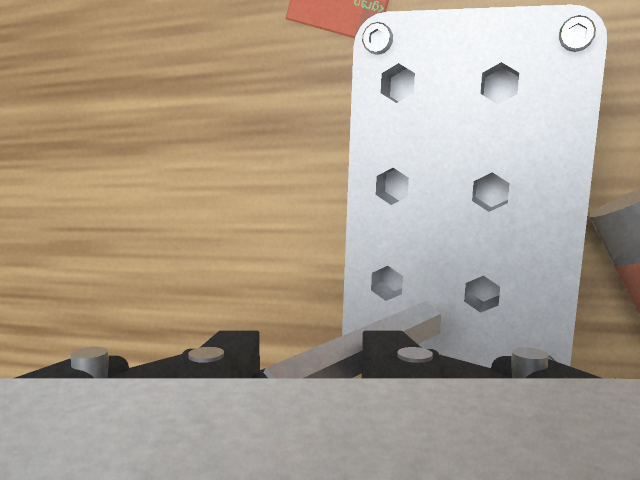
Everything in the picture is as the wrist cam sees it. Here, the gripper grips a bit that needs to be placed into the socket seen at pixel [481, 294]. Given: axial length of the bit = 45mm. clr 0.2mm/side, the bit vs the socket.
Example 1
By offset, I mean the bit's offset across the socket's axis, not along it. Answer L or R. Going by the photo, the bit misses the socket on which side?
L

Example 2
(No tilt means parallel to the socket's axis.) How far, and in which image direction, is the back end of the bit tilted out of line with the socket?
21° to the left

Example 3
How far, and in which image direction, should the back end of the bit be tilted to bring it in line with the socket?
21° to the right

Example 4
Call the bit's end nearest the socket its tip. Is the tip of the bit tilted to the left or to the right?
The tip is tilted to the right.

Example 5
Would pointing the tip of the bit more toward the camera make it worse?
Yes

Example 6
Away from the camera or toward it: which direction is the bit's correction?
Toward the camera.

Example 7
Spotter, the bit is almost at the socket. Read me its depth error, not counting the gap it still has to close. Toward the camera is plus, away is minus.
-5.6 mm
